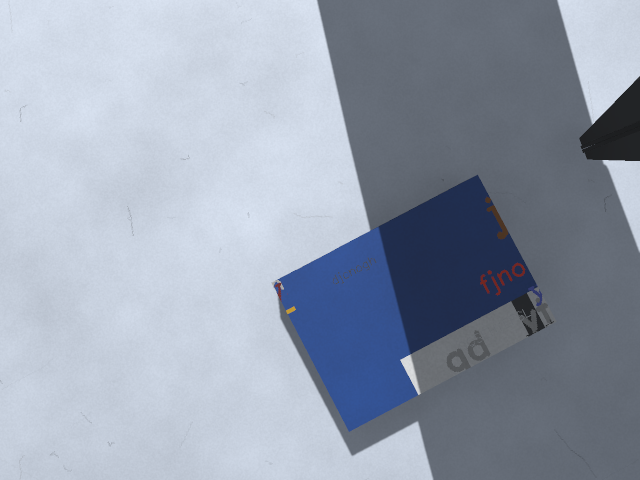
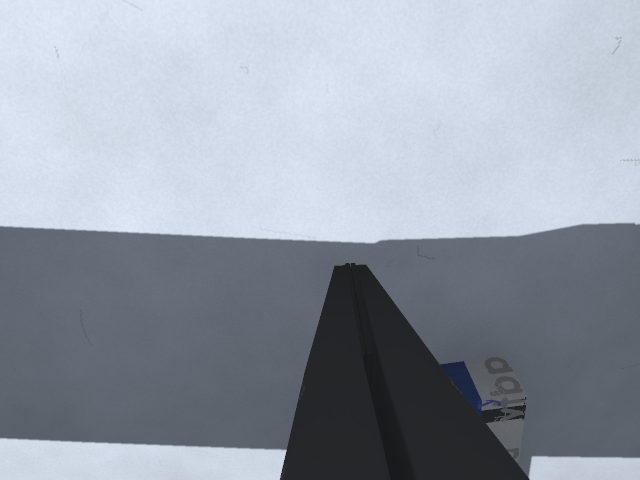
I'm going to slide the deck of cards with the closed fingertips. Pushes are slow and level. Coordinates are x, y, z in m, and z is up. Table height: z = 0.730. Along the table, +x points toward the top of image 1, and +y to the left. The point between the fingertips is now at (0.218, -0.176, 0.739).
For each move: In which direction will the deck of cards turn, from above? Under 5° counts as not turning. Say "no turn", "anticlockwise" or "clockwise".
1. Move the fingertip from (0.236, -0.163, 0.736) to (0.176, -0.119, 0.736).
no turn
